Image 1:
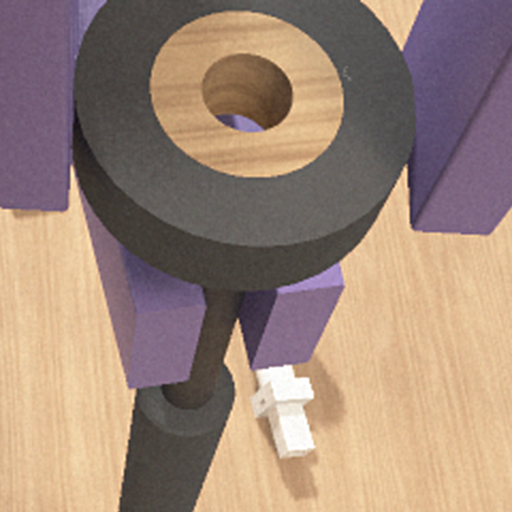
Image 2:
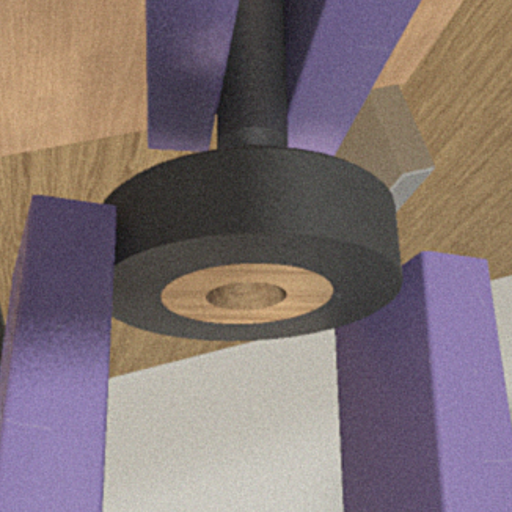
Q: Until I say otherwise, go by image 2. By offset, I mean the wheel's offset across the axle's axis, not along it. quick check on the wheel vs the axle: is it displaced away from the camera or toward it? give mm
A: toward the camera, 1 mm
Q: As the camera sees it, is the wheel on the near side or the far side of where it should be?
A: the near side
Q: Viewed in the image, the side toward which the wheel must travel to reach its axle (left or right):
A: Right
